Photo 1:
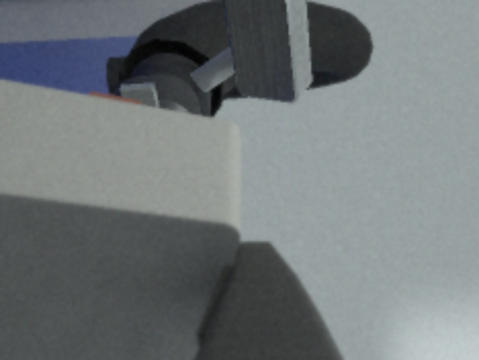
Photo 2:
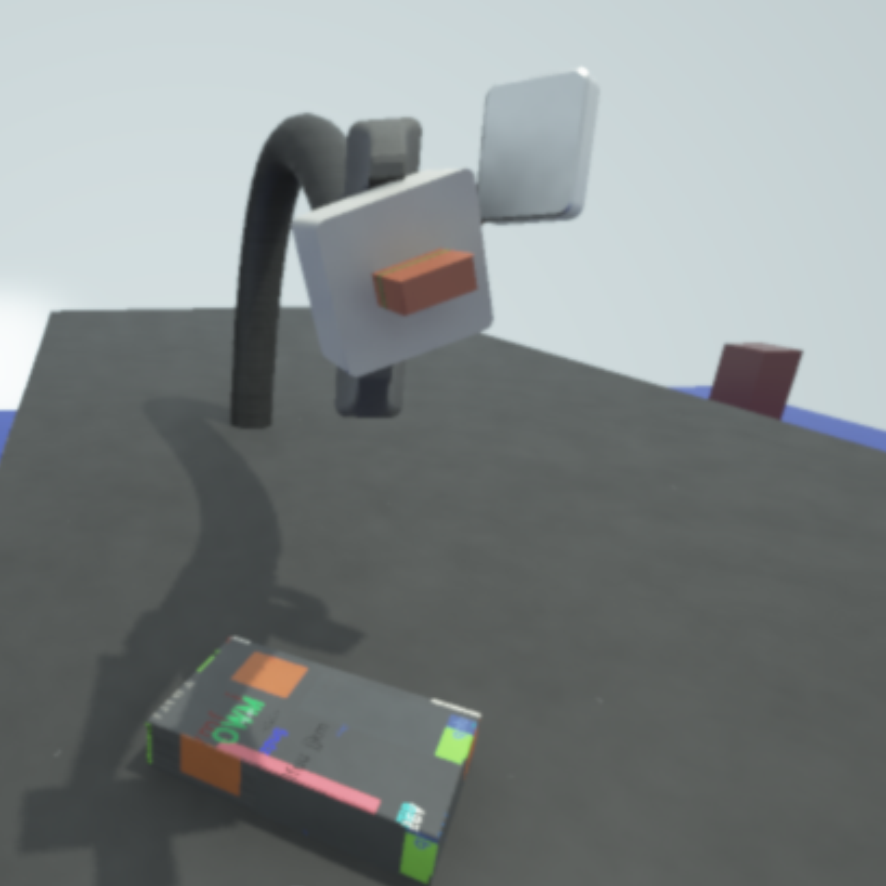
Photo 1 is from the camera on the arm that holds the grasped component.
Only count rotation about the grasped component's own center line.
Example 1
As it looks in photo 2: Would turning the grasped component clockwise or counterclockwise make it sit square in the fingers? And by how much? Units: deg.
clockwise, 19 deg
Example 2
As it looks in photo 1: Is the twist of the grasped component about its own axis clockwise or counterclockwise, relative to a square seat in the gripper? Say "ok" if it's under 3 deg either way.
clockwise
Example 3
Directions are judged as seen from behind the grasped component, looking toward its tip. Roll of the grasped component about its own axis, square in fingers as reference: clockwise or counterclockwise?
clockwise
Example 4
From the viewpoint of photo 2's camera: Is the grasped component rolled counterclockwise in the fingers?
yes
